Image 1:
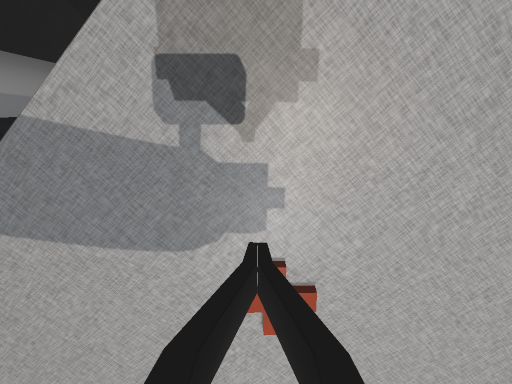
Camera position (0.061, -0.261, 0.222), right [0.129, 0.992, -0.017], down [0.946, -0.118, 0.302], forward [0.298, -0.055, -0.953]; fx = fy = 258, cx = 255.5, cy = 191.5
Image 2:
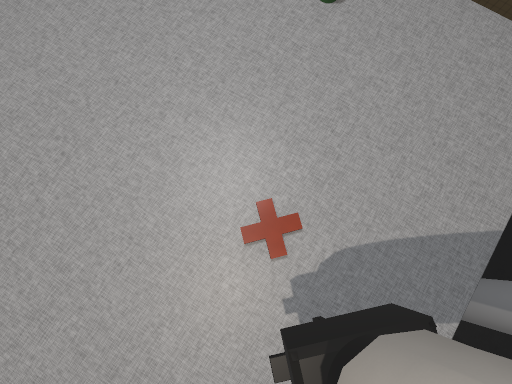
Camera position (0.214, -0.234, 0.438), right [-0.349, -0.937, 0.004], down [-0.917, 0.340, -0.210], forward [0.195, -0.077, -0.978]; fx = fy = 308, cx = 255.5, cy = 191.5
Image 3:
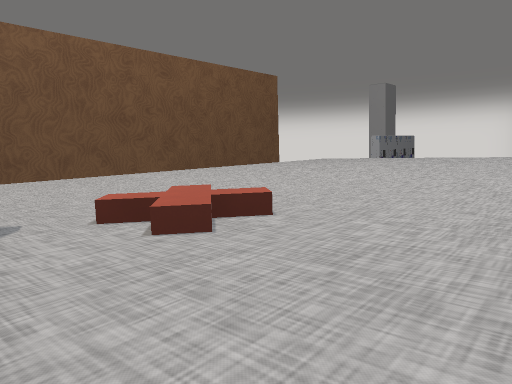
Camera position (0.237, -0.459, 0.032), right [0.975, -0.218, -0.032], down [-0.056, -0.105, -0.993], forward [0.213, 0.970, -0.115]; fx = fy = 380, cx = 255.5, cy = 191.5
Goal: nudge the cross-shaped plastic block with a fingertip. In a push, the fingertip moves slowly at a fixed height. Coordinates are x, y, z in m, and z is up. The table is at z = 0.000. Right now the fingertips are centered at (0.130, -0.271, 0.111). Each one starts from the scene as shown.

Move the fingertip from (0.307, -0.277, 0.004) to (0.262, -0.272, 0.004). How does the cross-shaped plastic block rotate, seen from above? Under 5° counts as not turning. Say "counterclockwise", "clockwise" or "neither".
neither

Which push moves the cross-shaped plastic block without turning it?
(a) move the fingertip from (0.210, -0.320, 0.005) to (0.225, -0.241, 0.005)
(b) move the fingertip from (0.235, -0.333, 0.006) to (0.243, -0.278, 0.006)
(b)

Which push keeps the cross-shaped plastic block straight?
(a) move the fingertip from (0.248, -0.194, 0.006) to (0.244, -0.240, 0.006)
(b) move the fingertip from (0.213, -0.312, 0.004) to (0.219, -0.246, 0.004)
(a)

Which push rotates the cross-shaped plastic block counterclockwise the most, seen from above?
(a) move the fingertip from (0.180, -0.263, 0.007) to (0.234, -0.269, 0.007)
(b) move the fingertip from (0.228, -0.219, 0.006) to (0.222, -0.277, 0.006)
(b)

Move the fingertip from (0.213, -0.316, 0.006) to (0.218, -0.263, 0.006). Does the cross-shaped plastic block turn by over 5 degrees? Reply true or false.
true

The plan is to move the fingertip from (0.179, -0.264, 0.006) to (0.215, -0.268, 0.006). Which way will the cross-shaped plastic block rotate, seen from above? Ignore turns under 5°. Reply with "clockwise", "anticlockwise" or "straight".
straight

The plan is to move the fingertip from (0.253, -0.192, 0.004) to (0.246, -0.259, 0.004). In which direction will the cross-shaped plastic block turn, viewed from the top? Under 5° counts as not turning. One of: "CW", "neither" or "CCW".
neither

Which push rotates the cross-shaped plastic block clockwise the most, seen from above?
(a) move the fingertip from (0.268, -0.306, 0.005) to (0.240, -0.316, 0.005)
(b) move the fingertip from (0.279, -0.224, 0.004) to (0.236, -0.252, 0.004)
(a)

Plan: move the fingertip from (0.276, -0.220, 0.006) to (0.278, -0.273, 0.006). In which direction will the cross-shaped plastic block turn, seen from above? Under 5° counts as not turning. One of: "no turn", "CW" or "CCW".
CW

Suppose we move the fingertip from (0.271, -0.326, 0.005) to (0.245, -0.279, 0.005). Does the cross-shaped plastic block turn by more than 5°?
Yes

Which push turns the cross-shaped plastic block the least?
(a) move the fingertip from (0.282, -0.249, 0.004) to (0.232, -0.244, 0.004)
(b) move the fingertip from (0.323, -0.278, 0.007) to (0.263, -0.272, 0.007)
(b)
